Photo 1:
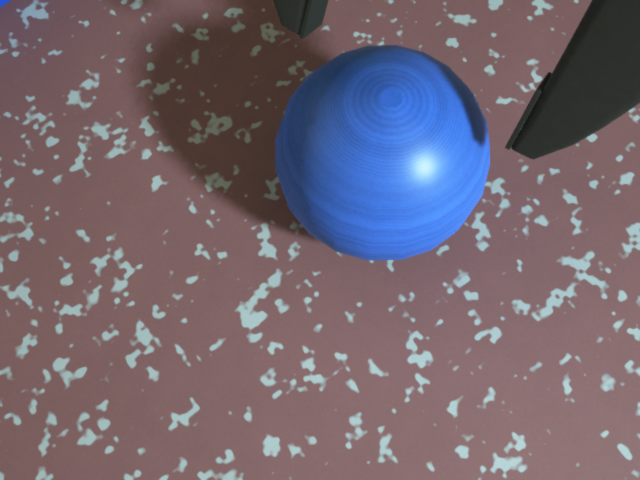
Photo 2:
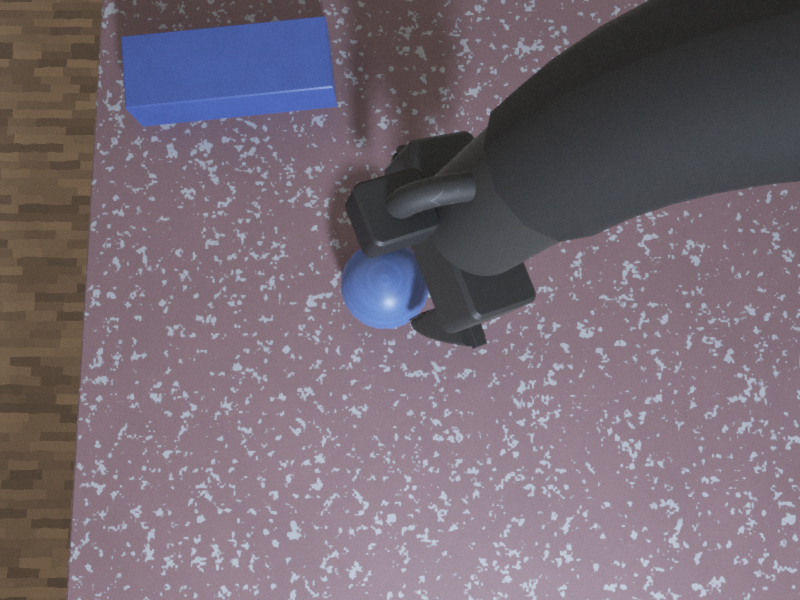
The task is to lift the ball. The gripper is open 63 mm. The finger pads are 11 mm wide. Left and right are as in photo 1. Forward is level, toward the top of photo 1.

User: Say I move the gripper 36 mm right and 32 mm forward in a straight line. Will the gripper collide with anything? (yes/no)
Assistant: no
